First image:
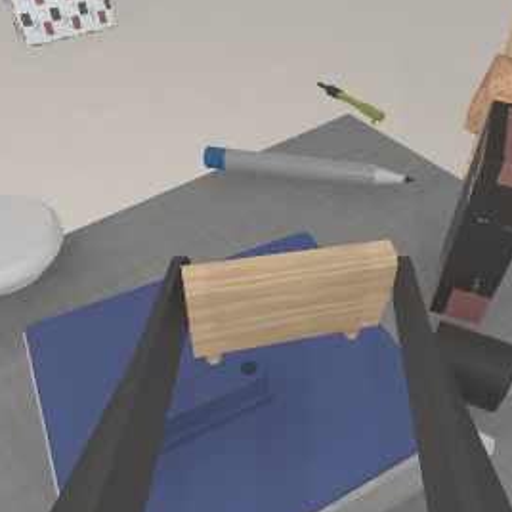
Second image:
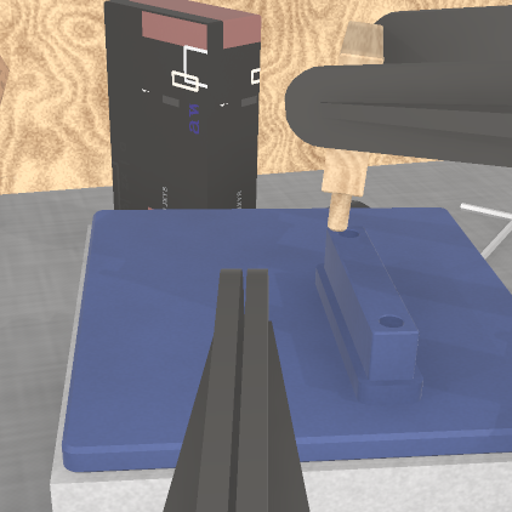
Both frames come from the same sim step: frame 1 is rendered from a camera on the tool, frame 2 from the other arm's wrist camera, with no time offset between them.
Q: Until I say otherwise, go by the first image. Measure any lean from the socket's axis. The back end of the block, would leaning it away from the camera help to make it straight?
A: Yes

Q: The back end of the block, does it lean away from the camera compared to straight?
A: No

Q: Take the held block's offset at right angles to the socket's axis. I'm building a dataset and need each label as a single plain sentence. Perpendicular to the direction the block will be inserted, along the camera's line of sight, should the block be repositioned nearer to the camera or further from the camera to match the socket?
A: It should be repositioned nearer to the camera.

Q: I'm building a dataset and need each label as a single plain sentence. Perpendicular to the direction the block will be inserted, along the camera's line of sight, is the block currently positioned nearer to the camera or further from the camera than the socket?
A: It is positioned further from the camera.

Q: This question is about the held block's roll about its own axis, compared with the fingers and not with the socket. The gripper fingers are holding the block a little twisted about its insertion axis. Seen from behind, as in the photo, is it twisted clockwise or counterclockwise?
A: Counterclockwise

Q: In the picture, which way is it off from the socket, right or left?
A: right

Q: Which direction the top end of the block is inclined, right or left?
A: It is inclined to the right.

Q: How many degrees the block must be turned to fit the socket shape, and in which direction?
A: 13° counterclockwise
